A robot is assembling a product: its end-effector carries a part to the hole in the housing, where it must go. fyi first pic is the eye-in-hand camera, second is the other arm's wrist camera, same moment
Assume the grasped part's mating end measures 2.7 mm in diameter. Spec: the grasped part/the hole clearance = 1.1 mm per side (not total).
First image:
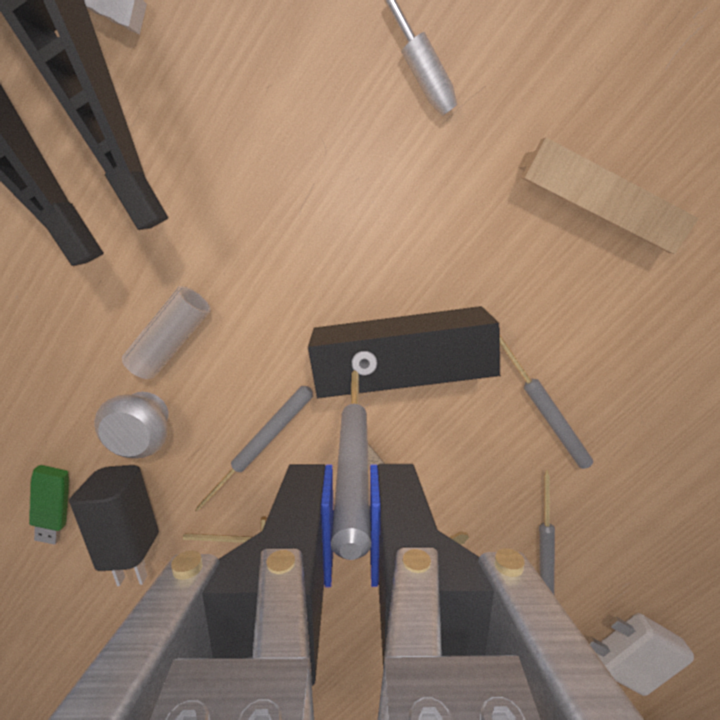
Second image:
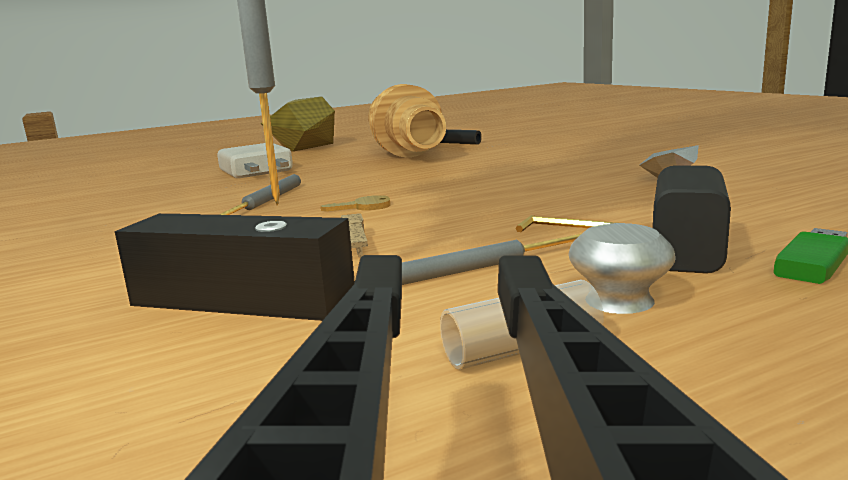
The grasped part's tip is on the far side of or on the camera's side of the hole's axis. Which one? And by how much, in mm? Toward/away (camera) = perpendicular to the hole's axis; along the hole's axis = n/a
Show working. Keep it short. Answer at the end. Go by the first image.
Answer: The first image: tip at (355, 370), hole at (364, 363)
The second image: tip at (277, 205), hole at (270, 224)
Let g be the gap along the axis, d the offset away from the first image's camera, and s the offset to the right in the first image
s ≈ -3.9 mm
In the first image it looks 2.6 mm out along the axis: 0.36 g + 0.93 d + 0.03 s = 2.6
In the second image it looks 6.4 mm out along the axis: 0.97 g + 0.2 d + 0.16 s = 6.4
Solving: g = 7.2 mm, d = 0.1 mm
Answer: Far side, 0.1 mm
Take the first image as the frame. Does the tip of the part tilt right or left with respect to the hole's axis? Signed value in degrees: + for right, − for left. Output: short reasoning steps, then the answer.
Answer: Tip at (355, 370)
50 mm back along its center line: (353, 428)
If it were straight, that would be at (354, 428)
The difference has a component of 0.7 px left
At about 3.12 px/mm, that's 0.7 / 3.12 = 0.2 mm
Its back end leans asin(0.2 / 50) = 0° that way
Answer: 0
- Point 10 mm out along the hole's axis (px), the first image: (364, 372)
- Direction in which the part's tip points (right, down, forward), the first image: [-0.01, -0.36, 0.93]
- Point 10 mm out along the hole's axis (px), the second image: (267, 197)
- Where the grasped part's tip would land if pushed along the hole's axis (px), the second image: (280, 225)
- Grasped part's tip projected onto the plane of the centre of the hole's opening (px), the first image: (355, 364)
